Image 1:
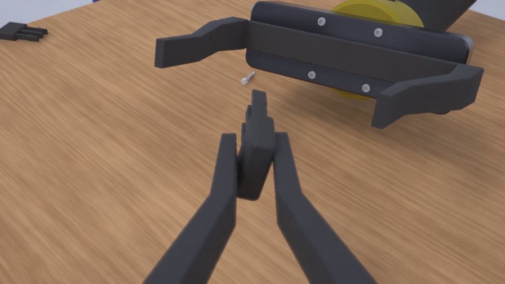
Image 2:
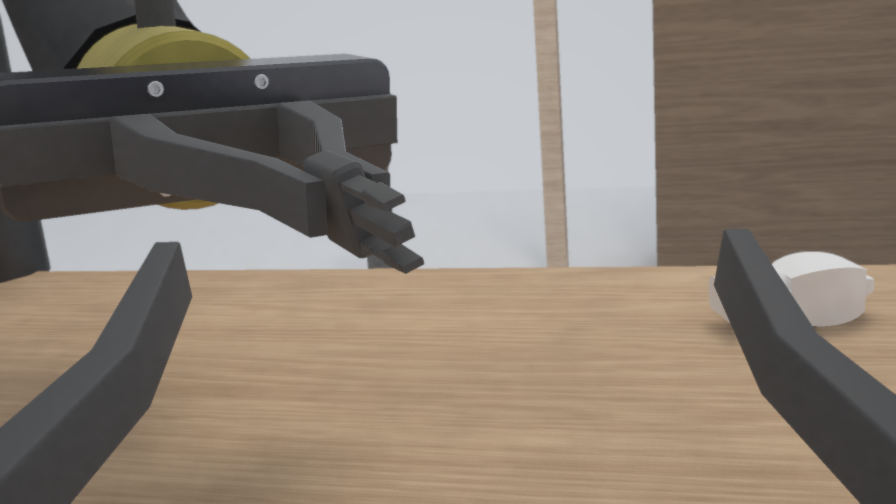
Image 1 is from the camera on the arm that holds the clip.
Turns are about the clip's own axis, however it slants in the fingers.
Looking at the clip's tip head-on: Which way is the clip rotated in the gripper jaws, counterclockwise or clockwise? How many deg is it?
Counterclockwise, 16.4°
